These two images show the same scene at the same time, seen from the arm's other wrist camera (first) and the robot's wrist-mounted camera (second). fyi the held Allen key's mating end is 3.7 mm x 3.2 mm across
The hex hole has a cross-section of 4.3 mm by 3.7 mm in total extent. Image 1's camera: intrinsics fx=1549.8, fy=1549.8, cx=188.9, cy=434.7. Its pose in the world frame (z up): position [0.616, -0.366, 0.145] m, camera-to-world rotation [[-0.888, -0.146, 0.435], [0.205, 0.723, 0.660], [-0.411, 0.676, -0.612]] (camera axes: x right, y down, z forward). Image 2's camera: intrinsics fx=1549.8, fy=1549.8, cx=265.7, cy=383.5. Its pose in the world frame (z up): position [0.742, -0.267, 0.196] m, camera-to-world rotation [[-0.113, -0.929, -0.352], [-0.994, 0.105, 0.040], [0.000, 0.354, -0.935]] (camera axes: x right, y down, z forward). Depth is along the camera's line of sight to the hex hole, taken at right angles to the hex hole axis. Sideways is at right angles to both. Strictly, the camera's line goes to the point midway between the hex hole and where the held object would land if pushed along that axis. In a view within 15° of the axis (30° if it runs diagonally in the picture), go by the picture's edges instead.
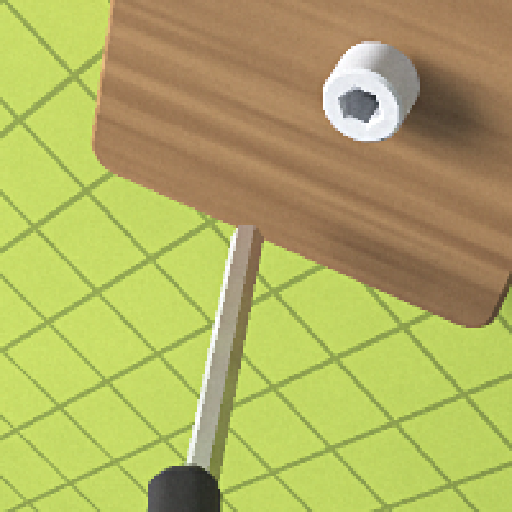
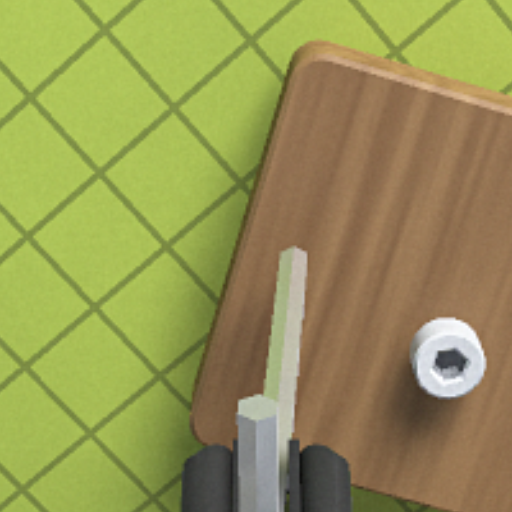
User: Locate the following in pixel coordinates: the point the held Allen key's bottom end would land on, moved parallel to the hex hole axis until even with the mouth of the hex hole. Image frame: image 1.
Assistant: (250, 232)
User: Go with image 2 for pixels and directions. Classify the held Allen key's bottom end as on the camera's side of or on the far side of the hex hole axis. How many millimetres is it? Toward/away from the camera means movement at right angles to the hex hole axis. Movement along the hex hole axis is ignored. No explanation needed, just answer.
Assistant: 18 mm to the camera's side
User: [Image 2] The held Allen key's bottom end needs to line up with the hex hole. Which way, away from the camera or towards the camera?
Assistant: Away
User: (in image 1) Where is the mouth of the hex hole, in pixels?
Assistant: (361, 107)
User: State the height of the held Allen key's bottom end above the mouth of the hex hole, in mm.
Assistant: 1
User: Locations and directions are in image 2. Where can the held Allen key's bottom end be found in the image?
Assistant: (294, 258)
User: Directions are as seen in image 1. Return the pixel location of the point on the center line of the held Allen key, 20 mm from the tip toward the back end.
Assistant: (223, 362)
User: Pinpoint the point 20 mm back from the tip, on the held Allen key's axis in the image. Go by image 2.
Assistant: (284, 353)
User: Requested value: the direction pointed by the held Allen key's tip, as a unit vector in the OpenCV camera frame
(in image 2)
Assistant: [0.07, -0.58, 0.81]
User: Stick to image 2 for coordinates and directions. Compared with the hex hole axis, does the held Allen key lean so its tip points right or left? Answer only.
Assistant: Right
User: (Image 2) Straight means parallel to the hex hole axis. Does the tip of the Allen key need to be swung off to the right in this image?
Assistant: No.
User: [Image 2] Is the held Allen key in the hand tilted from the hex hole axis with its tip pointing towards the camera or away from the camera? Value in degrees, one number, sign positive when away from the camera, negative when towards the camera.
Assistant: -14
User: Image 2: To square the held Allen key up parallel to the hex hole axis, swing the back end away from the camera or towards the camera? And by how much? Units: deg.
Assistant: 14 degrees towards
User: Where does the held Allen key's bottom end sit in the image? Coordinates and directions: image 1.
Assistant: (248, 235)
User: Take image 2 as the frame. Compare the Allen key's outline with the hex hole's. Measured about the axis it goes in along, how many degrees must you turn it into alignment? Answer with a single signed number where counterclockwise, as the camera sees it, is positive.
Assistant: -16 degrees
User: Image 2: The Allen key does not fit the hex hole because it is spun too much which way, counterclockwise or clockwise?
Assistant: counterclockwise
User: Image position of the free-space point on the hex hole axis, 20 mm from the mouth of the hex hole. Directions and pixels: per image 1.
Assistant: (288, 223)
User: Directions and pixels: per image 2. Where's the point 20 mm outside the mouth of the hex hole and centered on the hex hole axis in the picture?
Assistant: (469, 428)
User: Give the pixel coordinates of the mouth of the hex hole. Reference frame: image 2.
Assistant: (449, 366)
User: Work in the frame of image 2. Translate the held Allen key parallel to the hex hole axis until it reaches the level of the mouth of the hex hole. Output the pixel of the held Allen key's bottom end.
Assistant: (294, 257)
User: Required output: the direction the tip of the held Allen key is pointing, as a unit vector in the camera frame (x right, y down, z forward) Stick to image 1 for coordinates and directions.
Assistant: [0.15, -0.76, 0.63]
